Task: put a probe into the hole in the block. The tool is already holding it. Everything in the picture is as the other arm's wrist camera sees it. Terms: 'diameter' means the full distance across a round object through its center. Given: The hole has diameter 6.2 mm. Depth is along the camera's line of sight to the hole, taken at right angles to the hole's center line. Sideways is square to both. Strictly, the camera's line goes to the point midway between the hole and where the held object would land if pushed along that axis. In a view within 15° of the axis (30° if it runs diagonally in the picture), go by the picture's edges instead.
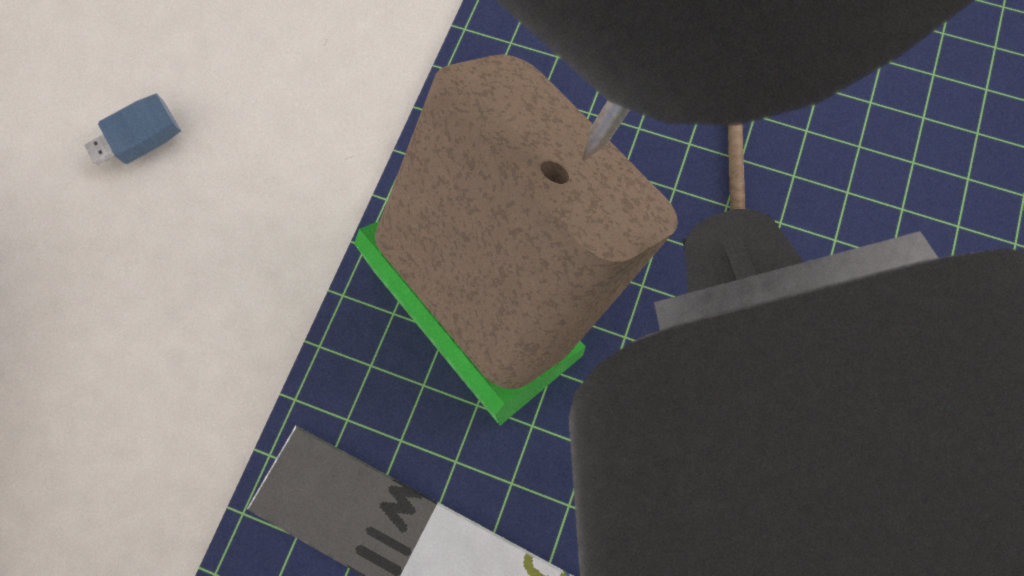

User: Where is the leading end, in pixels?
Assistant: (583, 160)

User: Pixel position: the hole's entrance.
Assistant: (555, 171)

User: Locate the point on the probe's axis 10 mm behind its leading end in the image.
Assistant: (608, 121)

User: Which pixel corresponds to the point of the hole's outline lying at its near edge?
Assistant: (550, 179)

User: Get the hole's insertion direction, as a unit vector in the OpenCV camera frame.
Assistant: [-0.38, 0.58, 0.72]

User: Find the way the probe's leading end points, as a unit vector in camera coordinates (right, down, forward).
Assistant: [-0.38, 0.58, 0.72]

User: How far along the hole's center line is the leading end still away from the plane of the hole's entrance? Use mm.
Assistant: 5.7 mm

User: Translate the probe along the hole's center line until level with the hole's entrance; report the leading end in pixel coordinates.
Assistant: (570, 180)

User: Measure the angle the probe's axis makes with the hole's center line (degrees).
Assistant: 0°
